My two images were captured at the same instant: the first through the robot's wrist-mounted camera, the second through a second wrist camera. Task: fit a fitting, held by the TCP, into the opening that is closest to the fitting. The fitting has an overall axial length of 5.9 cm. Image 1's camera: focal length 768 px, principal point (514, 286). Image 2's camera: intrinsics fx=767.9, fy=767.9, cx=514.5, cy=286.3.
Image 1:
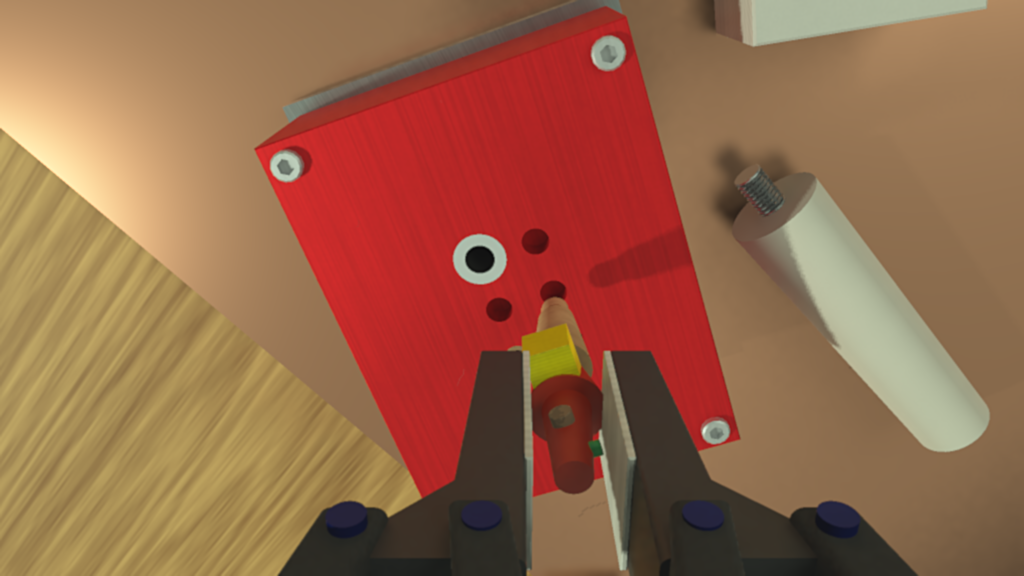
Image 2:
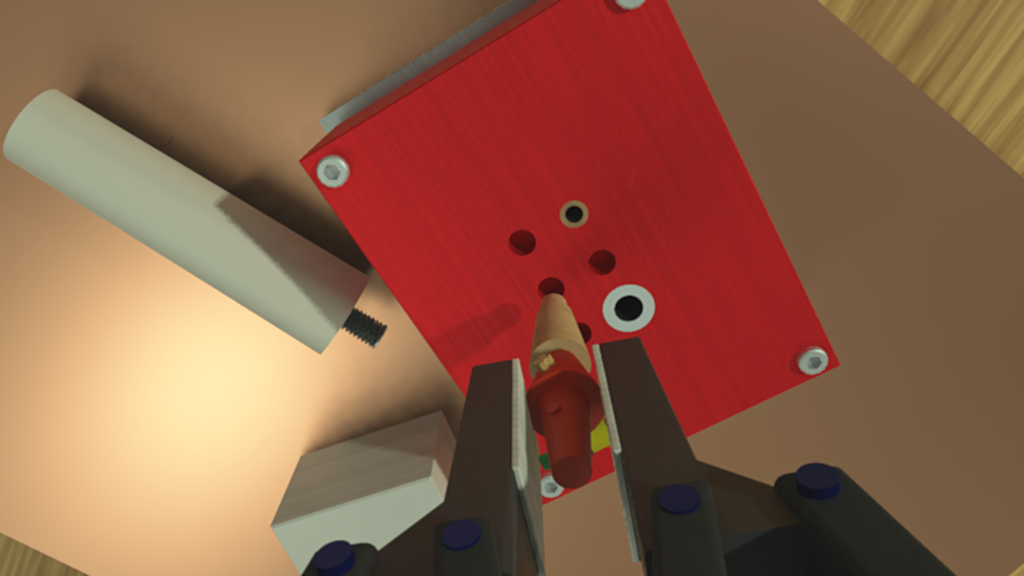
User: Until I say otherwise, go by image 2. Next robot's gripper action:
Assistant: It's lined up and straight, so guide it straight in.
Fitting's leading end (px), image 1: (554, 309)
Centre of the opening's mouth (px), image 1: (553, 292)
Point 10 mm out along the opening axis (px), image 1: (555, 311)
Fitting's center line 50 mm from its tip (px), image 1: (570, 441)
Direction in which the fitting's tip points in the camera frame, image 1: [0.00, -0.39, 0.92]
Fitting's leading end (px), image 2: (553, 305)
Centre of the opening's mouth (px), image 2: (551, 289)
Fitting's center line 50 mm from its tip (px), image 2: (568, 436)
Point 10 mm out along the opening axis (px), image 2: (553, 307)
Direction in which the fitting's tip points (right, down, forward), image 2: [0.00, -0.39, 0.92]
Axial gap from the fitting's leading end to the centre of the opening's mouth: 8.9 mm
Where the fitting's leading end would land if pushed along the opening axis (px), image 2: (551, 289)
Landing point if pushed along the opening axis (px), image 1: (553, 293)
